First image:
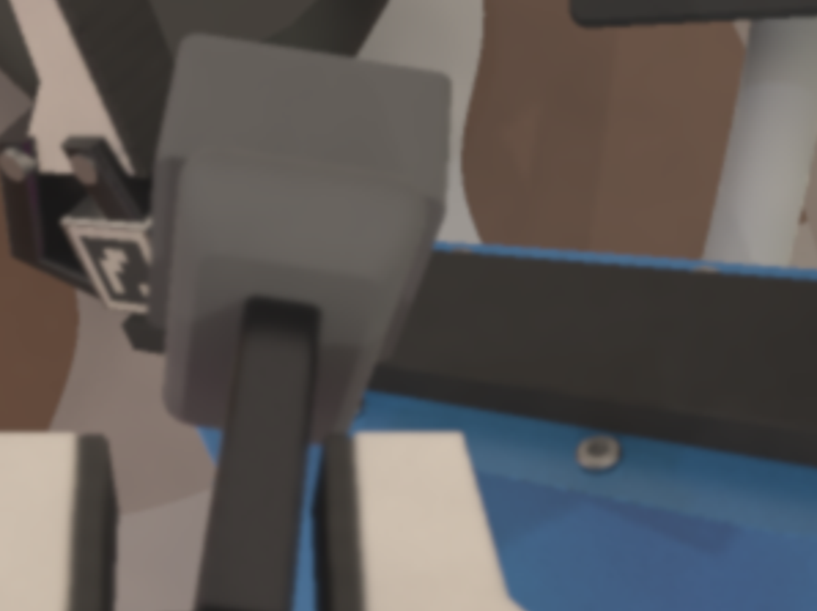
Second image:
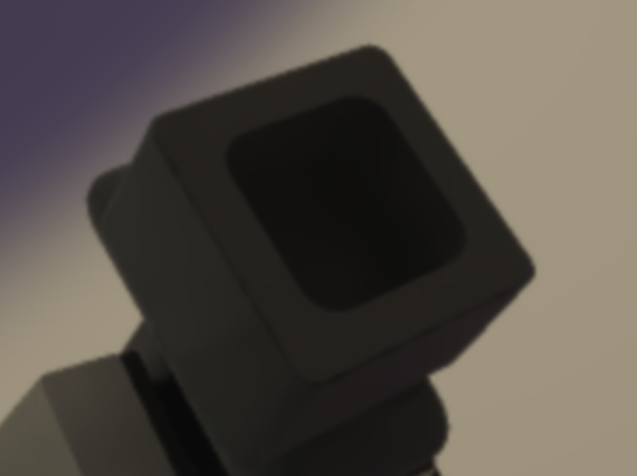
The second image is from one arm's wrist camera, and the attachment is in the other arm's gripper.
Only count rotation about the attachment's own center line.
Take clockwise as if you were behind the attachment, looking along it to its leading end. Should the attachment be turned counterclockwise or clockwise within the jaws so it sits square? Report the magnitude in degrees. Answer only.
4° counterclockwise
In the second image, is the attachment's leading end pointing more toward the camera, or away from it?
Toward
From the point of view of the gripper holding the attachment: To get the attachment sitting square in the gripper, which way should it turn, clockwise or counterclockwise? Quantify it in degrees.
4° counterclockwise
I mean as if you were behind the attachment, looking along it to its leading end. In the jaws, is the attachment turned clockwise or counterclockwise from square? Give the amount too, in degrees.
4° clockwise
